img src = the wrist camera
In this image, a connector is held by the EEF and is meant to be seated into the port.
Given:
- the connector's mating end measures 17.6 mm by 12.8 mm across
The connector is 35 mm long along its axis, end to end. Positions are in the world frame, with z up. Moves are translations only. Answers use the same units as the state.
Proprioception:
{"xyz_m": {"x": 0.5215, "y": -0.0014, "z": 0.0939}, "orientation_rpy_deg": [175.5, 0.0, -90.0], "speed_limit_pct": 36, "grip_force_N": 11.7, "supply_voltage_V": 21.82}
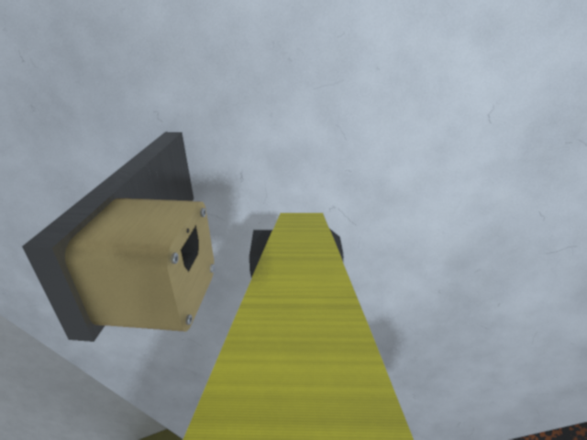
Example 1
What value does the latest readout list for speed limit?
36%
